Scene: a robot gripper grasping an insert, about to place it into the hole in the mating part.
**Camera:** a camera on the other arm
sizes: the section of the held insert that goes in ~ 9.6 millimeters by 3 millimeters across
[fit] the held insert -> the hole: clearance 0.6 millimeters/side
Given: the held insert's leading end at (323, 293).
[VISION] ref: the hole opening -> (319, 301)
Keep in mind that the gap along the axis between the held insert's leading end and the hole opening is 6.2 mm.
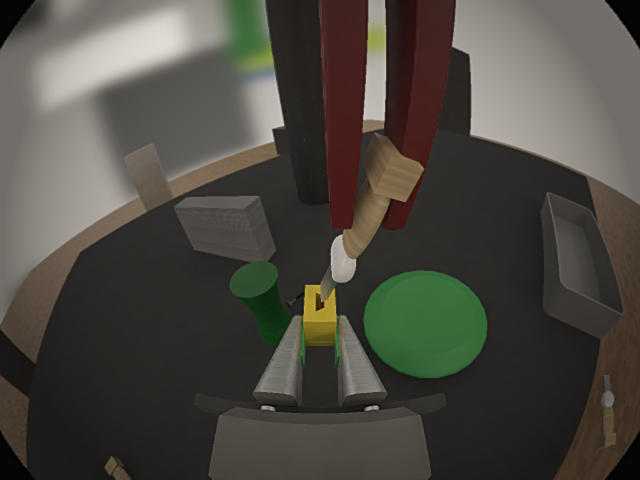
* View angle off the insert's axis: 36 degrees

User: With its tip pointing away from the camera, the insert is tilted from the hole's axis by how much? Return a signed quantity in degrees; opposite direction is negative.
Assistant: +8

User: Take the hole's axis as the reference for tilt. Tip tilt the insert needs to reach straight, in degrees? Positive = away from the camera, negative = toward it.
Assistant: -8°
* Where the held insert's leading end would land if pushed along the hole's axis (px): (323, 302)
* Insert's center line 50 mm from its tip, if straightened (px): (325, 186)

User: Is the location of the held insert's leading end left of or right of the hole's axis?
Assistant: Right
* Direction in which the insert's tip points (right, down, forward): [-0.27, 0.69, 0.67]

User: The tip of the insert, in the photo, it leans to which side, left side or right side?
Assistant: left

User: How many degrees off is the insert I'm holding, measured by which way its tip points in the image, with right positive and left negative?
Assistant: -16°
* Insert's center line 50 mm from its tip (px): (370, 202)
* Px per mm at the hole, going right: 2.2
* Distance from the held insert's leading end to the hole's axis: 2 mm
